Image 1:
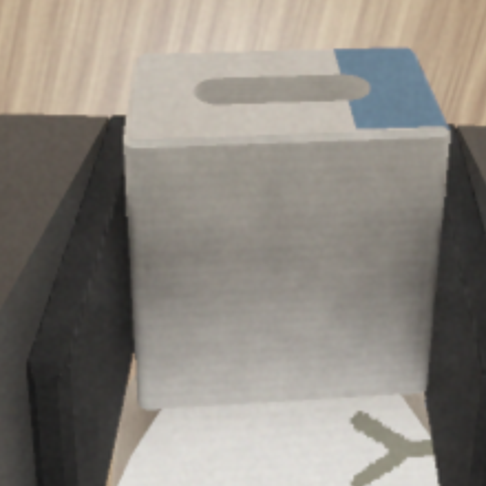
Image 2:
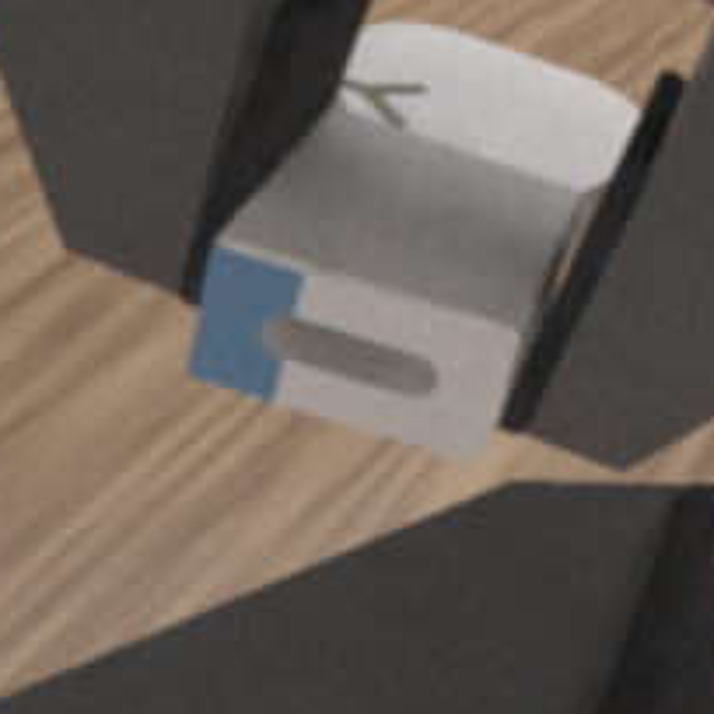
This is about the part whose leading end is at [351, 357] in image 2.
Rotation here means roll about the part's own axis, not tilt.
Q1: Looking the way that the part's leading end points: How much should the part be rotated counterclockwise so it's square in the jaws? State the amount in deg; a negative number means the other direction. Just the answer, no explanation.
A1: +5
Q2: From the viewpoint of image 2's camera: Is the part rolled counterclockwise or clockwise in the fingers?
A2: Counterclockwise
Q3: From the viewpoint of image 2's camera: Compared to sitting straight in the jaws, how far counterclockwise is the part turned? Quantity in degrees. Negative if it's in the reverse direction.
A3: +5
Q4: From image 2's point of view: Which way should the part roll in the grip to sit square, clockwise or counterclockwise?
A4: Clockwise
